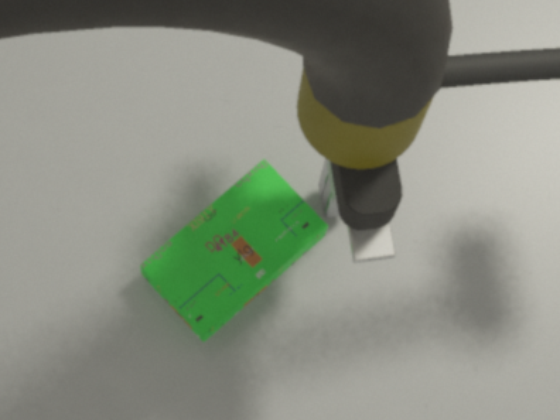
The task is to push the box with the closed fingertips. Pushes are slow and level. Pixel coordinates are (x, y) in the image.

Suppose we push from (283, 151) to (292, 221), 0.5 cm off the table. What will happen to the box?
It slides, and turns clockwise by about 20° (seen from above).
